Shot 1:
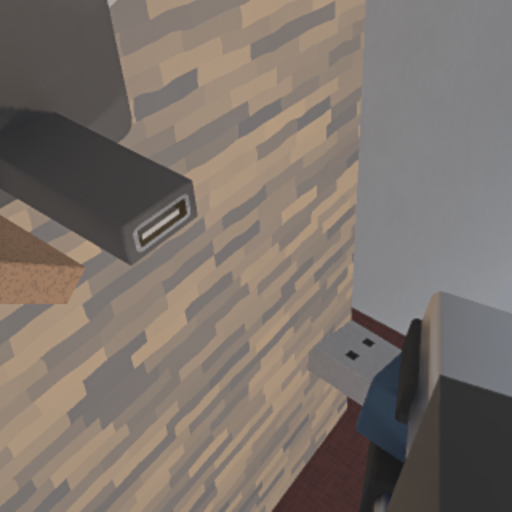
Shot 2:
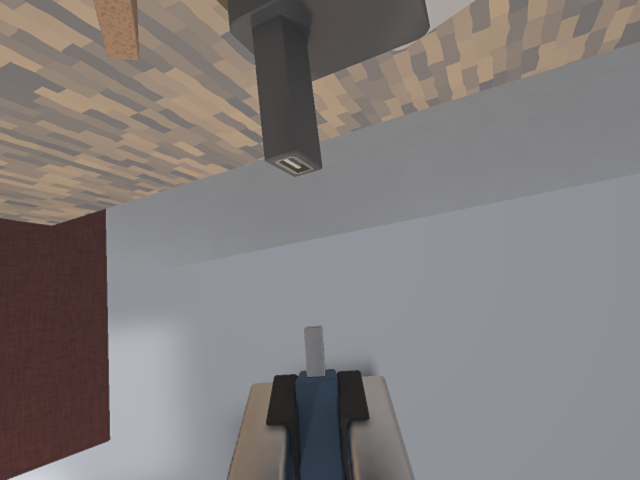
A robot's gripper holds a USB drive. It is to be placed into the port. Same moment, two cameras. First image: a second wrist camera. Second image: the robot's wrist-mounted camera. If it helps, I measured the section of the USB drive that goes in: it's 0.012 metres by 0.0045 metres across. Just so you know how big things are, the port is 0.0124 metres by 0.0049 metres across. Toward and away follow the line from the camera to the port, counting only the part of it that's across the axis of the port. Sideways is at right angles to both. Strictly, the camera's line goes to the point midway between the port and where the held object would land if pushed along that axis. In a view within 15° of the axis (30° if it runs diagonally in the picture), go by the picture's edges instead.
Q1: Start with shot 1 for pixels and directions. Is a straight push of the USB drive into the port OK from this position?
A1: Not yet. Tilt the USB drive's rear end 3° up in the image, pivoting on its tip. Roll it 24° counterclockwise, as seen from its rear end. Move the USB drive 4.5 mm up in the image and 7.6 mm farther from the camera. Then slide it straight in.

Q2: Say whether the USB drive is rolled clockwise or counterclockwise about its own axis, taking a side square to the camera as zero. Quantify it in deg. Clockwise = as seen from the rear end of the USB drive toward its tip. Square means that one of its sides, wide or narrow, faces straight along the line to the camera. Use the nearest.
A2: 36° counterclockwise
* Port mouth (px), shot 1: (163, 222)
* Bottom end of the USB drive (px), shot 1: (329, 342)
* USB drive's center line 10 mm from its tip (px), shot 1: (377, 373)
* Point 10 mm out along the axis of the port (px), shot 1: (198, 241)
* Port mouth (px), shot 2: (295, 165)
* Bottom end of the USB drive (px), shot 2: (313, 326)
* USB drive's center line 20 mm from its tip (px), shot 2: (319, 406)
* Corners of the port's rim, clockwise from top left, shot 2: (277, 161), (292, 157), (311, 169), (297, 172)
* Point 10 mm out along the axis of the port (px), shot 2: (298, 196)
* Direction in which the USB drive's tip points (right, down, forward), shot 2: [-0.06, -0.98, 0.19]
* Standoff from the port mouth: 48.4 mm
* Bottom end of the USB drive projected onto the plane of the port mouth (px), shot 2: (294, 154)
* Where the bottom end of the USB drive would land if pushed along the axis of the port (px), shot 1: (128, 229)

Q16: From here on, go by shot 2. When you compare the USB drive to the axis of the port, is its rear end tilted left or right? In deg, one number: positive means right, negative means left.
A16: -3

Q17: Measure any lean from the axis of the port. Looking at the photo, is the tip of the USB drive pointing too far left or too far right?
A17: It's pointing too far right.
